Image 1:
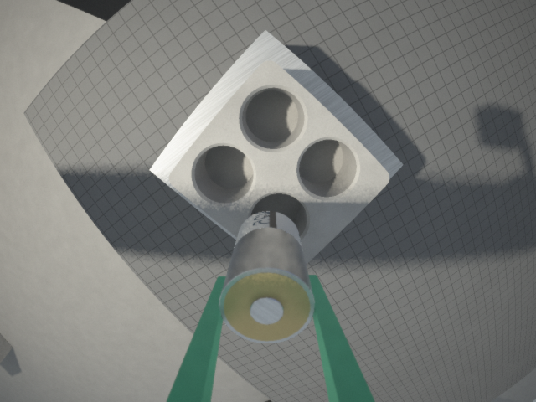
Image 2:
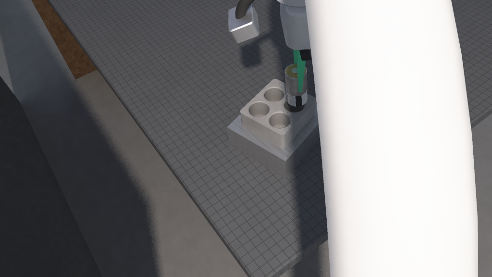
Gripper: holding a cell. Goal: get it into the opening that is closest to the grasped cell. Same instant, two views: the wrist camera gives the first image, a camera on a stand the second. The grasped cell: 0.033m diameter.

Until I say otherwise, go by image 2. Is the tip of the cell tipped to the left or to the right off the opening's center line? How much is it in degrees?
3 deg right

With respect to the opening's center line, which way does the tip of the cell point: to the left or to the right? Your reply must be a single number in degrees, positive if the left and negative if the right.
-3

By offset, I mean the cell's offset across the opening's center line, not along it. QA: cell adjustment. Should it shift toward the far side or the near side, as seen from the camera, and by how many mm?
Far side, 6 mm

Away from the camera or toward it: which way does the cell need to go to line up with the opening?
away

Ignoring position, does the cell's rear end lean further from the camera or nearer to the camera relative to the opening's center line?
Nearer
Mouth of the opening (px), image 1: [278, 221]
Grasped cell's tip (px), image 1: [268, 240]
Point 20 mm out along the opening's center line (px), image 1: [280, 236]
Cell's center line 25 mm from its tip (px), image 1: [268, 262]
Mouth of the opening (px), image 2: [294, 104]
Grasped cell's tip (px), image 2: [297, 99]
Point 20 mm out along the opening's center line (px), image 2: [294, 95]
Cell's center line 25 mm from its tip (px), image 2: [296, 88]
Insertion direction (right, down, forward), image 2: [0.07, 0.63, 0.77]
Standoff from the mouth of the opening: 18 mm
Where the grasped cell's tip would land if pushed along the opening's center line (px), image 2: [296, 106]
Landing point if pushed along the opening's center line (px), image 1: [268, 226]

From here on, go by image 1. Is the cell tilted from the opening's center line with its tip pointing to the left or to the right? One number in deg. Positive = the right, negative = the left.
1

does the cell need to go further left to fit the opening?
no
